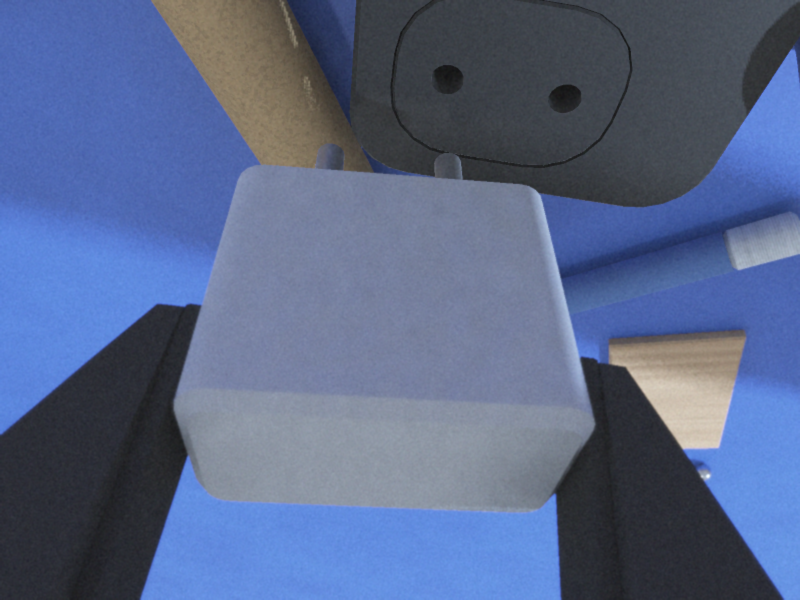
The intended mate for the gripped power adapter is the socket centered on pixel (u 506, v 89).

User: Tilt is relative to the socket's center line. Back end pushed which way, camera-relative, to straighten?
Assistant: Away from the camera.

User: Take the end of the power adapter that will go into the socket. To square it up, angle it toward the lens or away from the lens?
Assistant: Toward the lens
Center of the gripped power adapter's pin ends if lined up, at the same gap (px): [506, 121]

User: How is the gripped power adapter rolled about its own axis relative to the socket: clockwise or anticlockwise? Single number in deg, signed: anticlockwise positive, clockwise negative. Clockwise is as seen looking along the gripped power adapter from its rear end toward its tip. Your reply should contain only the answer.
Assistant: +1

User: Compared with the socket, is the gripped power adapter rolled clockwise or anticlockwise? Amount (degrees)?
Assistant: 1 degree anticlockwise
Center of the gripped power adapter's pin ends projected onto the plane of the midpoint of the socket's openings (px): [395, 126]

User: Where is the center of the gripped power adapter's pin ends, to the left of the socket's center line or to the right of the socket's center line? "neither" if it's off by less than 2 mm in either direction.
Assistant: Left

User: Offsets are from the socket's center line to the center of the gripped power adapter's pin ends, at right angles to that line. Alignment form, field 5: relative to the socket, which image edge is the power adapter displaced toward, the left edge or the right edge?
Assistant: Left edge
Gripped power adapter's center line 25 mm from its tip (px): [387, 264]

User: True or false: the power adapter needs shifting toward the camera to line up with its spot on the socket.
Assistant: True

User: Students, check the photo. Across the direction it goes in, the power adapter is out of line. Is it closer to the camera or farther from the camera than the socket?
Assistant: Farther
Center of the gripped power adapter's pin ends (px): [389, 157]
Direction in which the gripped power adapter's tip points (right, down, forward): [0.00, -0.74, 0.68]

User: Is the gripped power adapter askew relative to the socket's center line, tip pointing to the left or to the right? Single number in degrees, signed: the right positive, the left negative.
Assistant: -6
